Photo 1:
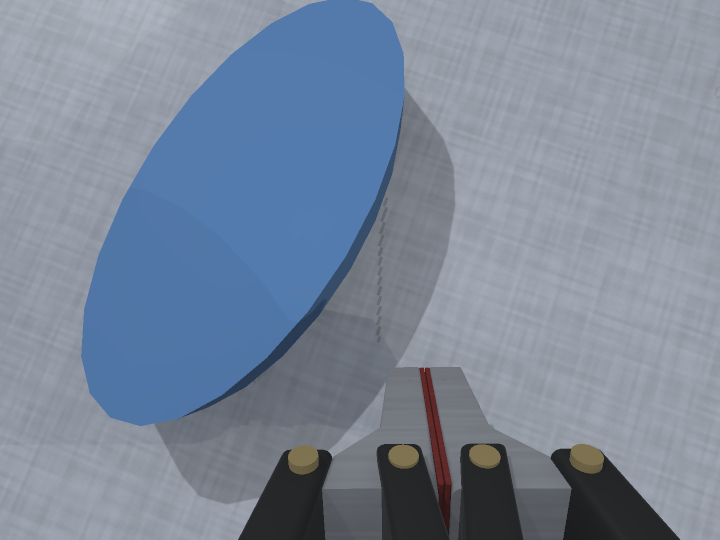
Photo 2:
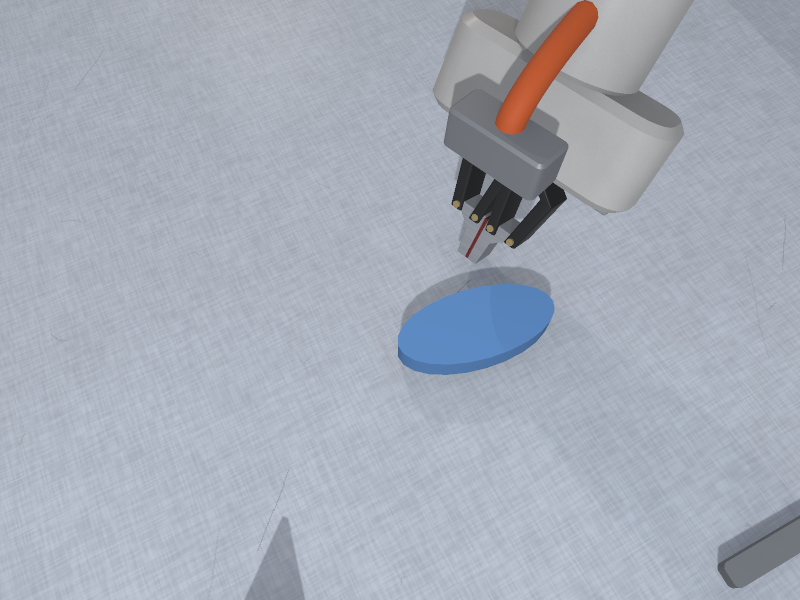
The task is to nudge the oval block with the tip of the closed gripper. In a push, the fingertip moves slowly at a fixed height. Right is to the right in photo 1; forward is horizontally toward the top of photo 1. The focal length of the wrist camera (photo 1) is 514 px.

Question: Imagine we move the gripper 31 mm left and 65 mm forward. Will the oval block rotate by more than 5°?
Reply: Yes.

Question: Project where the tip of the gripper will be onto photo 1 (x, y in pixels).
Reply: [282, 115]

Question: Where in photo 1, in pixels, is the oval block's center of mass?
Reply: [258, 211]

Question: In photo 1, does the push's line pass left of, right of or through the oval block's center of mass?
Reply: Right of it
